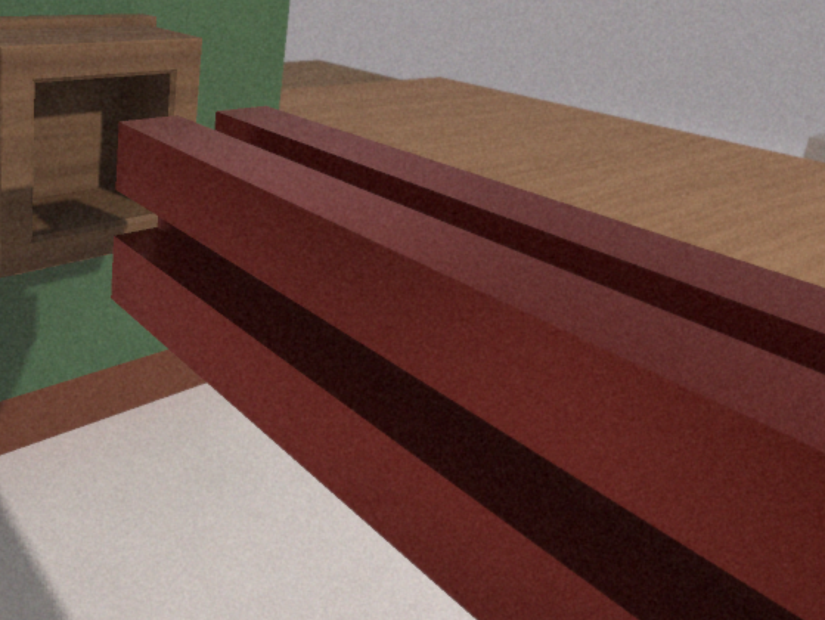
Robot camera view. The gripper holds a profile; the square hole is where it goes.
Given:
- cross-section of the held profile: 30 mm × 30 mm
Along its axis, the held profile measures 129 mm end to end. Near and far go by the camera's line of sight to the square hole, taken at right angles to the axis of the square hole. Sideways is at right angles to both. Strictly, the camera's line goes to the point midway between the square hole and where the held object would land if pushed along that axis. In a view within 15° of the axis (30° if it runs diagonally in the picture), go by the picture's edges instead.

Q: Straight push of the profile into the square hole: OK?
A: Yes. It's lined up and straight, so guide it straight in.

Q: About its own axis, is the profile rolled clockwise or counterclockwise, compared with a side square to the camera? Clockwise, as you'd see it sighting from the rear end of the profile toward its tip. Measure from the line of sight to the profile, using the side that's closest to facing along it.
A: Counterclockwise

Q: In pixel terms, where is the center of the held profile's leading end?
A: (190, 198)

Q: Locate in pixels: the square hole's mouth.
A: (105, 153)

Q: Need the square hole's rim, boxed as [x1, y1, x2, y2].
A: [34, 73, 173, 238]

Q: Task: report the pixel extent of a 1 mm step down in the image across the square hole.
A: 4.9

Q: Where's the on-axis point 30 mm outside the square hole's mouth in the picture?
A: (193, 202)

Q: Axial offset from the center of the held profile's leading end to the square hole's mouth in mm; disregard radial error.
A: 29.1 mm

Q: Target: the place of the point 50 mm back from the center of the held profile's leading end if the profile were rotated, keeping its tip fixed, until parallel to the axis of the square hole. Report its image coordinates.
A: (455, 344)

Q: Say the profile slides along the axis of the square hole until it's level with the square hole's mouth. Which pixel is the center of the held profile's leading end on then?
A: (105, 151)

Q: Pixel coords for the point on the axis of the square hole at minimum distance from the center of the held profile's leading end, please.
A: (190, 201)
